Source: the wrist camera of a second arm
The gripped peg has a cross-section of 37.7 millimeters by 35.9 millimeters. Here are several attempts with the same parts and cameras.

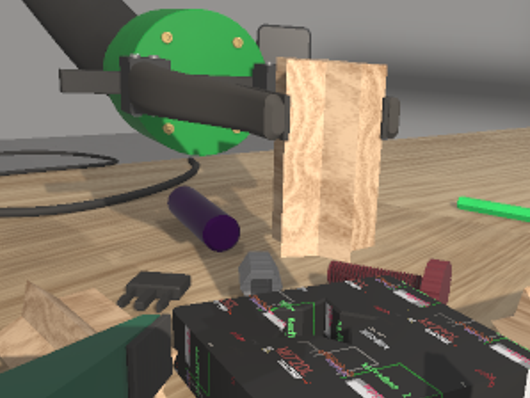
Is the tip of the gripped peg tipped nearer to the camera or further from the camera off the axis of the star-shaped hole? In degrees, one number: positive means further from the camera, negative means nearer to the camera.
0
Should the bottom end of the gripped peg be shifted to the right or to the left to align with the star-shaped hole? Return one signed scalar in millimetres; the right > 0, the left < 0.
1
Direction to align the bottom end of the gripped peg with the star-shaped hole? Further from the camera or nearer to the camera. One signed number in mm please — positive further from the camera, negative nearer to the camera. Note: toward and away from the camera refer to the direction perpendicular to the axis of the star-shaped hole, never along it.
-1
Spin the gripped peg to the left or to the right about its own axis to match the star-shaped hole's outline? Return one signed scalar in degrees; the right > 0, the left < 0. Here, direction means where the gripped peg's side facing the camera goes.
0

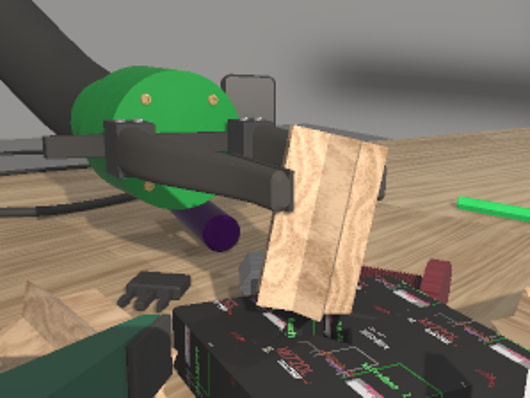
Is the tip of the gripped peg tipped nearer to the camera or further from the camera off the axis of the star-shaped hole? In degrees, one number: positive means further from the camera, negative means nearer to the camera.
-8
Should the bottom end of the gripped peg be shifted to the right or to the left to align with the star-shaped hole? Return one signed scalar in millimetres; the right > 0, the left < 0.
7
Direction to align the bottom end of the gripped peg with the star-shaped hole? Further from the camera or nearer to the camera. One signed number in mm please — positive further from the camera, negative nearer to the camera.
-4
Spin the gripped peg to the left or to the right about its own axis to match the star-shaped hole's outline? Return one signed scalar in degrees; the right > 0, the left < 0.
7

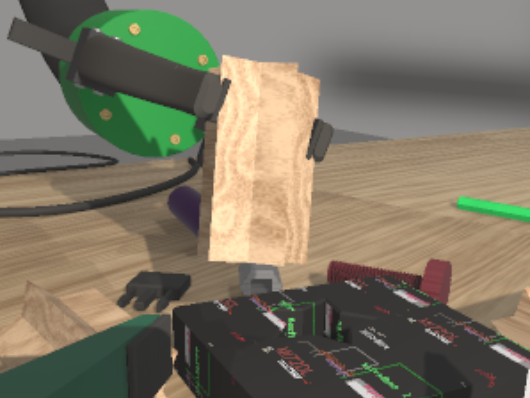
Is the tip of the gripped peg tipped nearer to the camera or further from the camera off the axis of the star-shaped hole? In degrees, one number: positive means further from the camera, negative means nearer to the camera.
-15
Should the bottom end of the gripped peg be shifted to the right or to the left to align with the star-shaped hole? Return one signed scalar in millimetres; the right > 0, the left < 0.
25
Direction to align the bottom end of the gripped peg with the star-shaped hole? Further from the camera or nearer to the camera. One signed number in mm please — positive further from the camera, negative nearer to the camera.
10
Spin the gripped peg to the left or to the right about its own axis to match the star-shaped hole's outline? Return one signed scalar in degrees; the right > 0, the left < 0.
-7

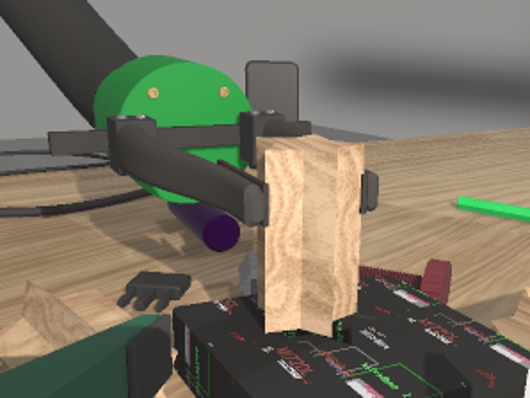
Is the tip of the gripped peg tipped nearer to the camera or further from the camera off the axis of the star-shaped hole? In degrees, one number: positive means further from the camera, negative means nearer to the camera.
2
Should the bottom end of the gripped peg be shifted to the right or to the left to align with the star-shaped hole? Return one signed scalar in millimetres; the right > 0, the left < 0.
5
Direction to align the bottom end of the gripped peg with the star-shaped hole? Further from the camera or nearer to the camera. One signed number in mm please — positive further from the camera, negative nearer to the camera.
-1
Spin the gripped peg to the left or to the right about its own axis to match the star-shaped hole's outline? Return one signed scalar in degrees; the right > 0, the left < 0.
0

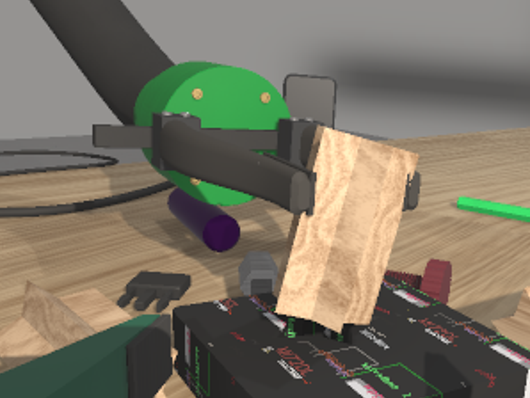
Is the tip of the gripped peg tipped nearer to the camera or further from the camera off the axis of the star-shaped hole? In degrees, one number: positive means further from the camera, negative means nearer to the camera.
-7
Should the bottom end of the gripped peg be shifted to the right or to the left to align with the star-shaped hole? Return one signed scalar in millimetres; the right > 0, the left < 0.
1
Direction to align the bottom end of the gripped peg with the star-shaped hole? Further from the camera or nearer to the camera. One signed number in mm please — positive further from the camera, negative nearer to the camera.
6
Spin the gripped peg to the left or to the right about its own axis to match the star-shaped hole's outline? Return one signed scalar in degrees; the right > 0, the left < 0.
6
